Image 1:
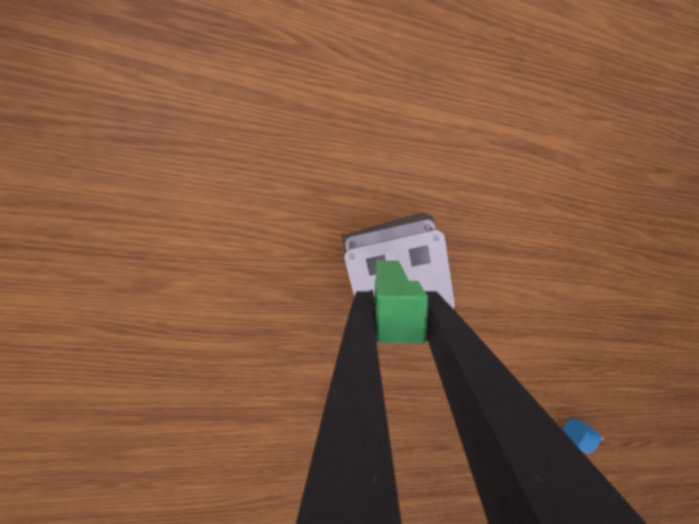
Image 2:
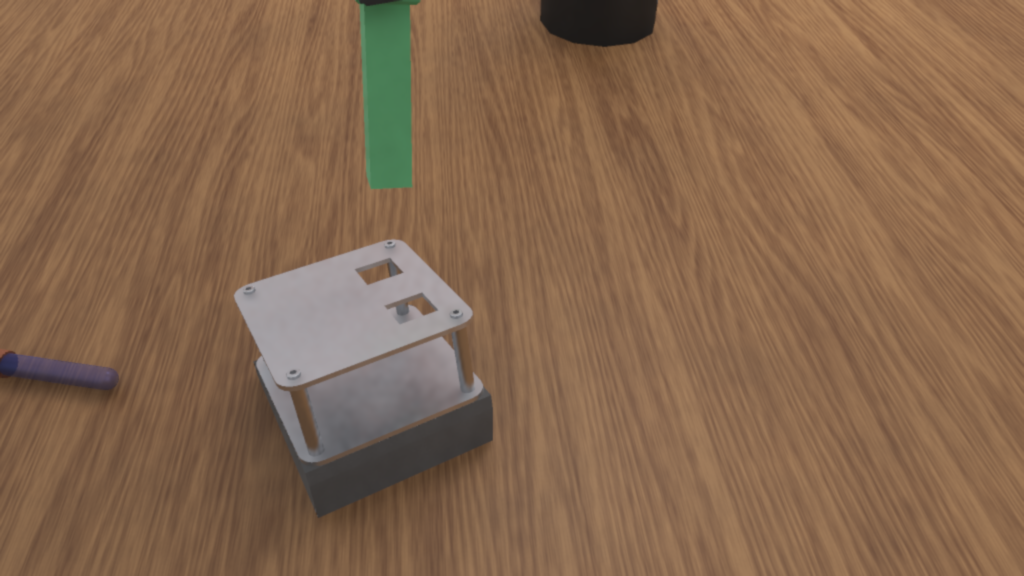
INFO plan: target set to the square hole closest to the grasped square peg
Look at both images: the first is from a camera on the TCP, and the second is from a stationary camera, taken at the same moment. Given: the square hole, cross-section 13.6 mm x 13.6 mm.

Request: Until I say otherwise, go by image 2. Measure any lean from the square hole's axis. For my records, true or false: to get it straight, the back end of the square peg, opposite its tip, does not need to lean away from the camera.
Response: True
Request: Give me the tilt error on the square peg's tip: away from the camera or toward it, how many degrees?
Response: Toward the camera, 2°
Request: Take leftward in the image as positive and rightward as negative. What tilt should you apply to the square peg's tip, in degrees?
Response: -9°
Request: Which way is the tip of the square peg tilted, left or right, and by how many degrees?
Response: Left, 9 degrees
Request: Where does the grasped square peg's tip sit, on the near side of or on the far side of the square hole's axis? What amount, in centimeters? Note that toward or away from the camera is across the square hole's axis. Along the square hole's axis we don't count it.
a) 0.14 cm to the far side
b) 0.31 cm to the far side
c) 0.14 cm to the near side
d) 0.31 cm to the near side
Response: d
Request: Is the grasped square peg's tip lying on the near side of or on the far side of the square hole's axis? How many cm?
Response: 0.31 cm to the near side
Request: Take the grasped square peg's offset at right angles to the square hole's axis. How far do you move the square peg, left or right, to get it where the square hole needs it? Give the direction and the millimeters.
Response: 9.3 mm left
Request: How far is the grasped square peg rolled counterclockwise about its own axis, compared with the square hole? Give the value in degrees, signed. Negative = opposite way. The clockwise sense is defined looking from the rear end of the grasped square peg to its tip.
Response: -13
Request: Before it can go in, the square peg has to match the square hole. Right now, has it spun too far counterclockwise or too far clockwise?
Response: clockwise
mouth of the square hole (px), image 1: (377, 265)
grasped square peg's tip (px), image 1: (387, 271)
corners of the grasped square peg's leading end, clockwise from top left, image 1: (376, 260), (398, 260), (398, 282), (375, 282)
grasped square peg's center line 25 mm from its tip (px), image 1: (390, 281)
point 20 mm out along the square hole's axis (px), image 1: (379, 276)
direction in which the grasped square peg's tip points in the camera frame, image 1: [0.04, -0.20, 0.98]
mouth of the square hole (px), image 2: (378, 270)
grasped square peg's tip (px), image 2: (388, 181)
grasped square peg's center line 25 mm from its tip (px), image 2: (387, 106)
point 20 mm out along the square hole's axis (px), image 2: (368, 220)
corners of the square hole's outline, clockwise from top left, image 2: (354, 269), (389, 257), (403, 272), (367, 285)
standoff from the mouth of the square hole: 3.41 cm
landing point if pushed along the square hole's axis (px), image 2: (405, 270)
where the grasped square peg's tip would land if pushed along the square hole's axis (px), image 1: (382, 253)
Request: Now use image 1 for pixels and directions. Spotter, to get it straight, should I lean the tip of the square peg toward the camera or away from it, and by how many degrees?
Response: Toward the camera, 9°
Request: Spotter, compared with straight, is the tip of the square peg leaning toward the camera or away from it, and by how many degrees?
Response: Away from the camera, 9°
